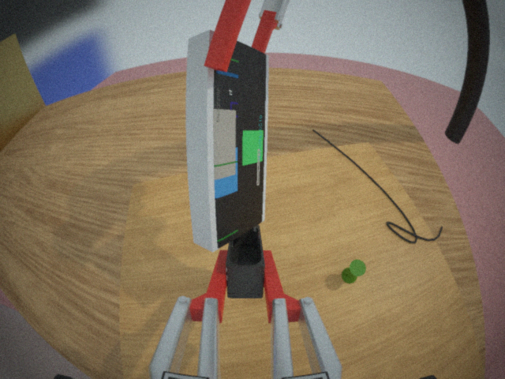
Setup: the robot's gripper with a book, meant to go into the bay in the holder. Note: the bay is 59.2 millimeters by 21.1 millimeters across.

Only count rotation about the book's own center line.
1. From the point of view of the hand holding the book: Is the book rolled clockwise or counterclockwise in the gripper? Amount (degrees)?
23° clockwise
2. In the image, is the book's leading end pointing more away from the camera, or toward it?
Away
